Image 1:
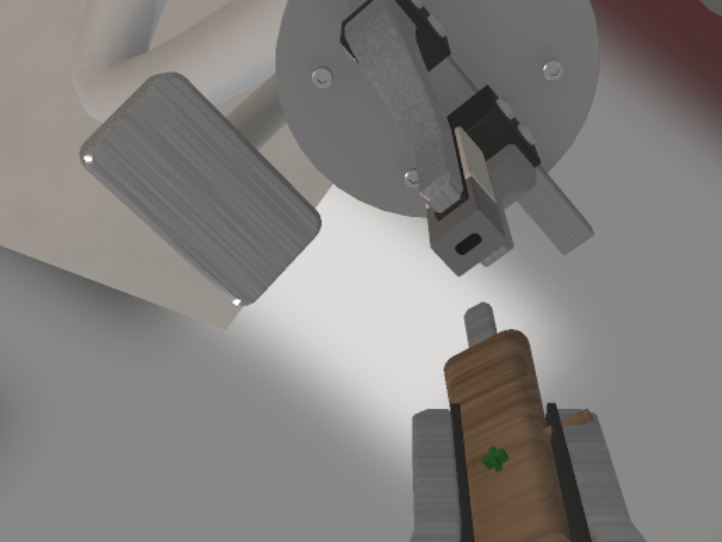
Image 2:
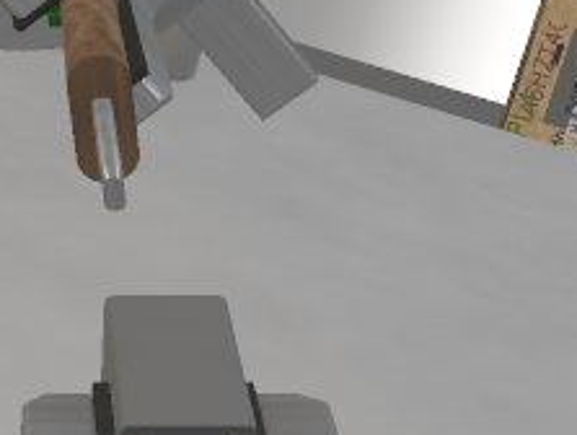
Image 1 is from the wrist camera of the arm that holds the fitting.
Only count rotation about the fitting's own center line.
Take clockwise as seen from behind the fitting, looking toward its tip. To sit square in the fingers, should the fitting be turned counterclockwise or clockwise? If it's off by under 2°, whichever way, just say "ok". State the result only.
clockwise
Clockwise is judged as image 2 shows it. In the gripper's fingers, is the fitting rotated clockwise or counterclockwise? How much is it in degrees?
clockwise, 32°
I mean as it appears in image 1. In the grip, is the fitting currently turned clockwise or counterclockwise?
counterclockwise
